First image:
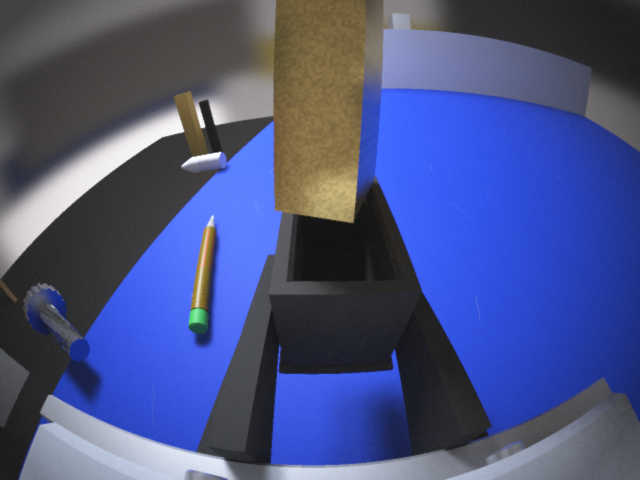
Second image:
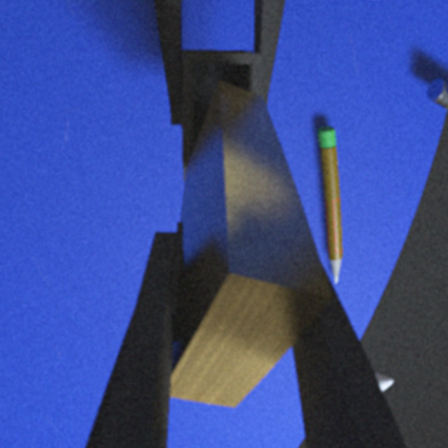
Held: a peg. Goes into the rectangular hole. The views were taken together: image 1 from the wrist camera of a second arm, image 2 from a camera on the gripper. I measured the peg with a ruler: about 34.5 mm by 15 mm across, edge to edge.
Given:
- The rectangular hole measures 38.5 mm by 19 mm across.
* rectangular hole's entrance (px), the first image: (338, 215)
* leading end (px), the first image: (335, 190)
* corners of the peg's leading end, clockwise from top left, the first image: (274, 210), (325, 172), (374, 178), (353, 222)
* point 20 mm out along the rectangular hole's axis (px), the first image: (342, 131)
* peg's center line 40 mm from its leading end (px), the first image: (342, 21)
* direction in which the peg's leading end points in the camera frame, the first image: [-0.03, 0.89, 0.45]
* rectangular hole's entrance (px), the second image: (220, 118)
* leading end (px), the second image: (222, 134)
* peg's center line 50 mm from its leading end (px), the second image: (227, 222)
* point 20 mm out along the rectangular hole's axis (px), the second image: (224, 129)
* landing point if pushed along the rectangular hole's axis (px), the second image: (221, 131)
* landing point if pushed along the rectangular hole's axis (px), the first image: (334, 205)

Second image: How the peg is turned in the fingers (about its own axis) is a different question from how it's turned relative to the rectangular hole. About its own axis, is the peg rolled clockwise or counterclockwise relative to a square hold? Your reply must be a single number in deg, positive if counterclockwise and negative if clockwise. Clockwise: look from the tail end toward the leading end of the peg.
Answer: -19

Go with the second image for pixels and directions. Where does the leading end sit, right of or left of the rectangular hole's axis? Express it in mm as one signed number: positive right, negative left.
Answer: 0.5

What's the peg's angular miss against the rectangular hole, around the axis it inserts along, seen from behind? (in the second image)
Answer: 19 degrees clockwise

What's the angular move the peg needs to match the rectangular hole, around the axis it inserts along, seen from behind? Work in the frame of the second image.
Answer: 19 degrees counterclockwise

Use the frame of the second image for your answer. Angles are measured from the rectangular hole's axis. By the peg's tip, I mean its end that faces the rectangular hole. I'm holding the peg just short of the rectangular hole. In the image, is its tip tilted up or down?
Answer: Up

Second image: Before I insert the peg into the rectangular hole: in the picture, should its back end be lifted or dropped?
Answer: Lifted

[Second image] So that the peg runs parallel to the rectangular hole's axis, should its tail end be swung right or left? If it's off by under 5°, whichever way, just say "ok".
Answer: ok

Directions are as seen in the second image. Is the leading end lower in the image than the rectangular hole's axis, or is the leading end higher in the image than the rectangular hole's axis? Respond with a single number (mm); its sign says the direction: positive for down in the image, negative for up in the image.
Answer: 4.6
